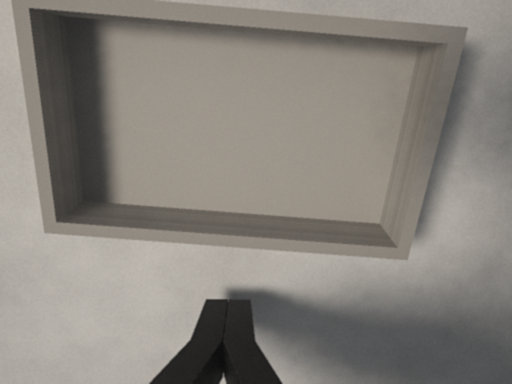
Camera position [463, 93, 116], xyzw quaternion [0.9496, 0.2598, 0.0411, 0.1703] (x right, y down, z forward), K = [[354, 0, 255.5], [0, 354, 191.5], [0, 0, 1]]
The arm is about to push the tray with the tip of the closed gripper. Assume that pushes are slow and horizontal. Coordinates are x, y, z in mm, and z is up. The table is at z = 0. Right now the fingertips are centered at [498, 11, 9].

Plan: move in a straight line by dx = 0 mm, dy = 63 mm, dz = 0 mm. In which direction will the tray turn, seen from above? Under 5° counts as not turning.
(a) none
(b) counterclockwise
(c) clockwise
b

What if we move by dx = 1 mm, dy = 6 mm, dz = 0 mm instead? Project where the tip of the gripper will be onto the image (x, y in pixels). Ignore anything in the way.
[238, 306]
